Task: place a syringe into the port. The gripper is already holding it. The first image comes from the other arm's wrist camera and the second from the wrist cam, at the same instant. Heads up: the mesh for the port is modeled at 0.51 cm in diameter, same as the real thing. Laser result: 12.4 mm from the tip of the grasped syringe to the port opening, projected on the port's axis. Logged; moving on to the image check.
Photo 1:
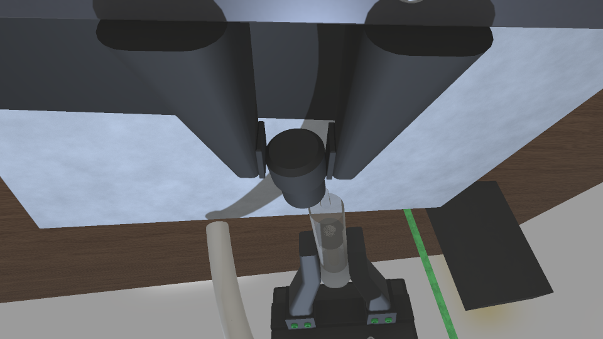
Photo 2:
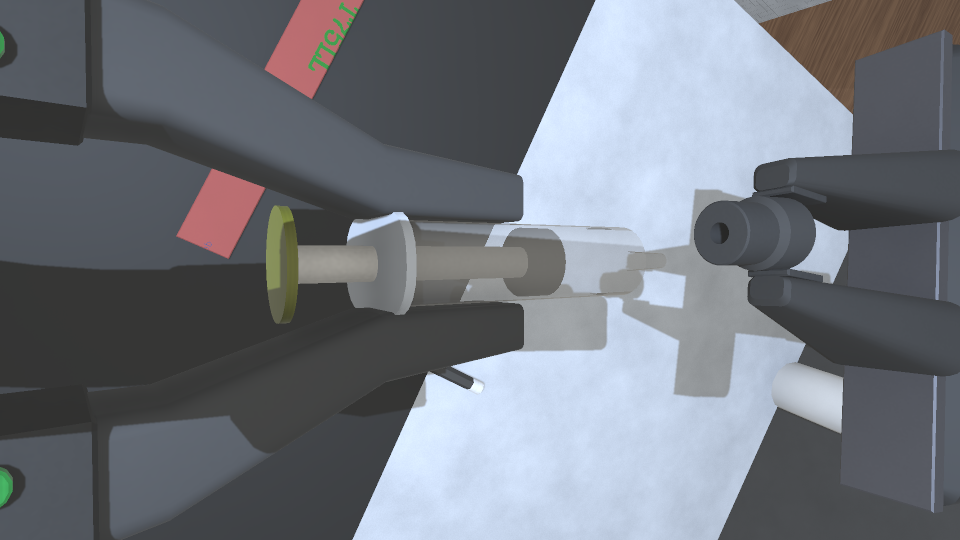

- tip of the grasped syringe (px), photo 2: (660, 260)
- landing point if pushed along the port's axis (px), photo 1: (320, 173)
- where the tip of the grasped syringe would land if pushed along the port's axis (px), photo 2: (697, 259)
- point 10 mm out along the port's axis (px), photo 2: (689, 232)
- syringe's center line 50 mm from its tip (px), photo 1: (331, 245)
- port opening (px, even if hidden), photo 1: (304, 189)
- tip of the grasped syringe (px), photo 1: (323, 191)

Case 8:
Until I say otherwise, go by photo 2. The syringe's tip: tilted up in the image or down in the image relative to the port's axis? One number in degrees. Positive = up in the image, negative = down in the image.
-1

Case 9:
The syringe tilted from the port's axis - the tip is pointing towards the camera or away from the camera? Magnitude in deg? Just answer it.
away, 2 degrees

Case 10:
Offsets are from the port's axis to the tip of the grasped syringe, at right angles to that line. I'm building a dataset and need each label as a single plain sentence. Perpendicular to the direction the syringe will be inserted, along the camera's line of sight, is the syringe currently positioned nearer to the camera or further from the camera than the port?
It is positioned further from the camera.

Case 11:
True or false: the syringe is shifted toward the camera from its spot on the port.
False
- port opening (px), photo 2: (719, 233)
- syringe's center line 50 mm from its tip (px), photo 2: (471, 262)
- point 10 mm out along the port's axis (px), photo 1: (307, 203)

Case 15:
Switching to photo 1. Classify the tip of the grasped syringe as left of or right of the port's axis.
right

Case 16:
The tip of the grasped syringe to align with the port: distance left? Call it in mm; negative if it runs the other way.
6.8

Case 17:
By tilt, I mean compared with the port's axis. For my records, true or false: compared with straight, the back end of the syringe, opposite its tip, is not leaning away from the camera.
True
